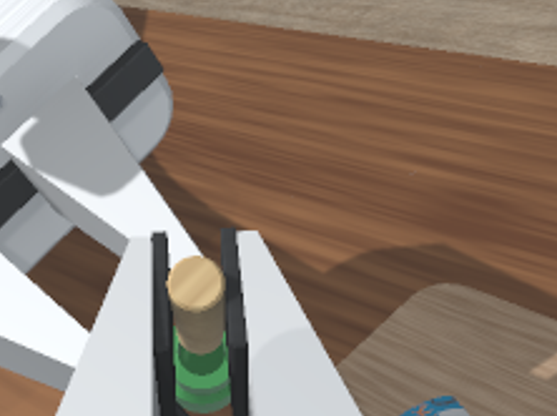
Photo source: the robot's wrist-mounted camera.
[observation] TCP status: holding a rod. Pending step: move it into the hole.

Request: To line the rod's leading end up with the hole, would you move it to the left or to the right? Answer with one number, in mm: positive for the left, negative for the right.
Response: 0.0
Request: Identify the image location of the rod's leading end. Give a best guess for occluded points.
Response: [200, 331]
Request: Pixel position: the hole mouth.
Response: [201, 351]
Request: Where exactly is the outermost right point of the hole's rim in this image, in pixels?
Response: [225, 351]
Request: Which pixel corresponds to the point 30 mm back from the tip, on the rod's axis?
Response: [196, 287]
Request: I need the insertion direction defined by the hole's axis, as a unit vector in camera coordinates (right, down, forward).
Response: [0.06, 0.33, 0.94]
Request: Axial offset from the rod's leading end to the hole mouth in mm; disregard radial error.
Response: Unclear when looking along the axis: about 15 to 34 mm. A look from the side would settle it.
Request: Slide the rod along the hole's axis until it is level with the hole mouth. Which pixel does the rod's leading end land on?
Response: [201, 354]
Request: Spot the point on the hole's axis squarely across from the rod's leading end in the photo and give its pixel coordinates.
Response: [200, 328]
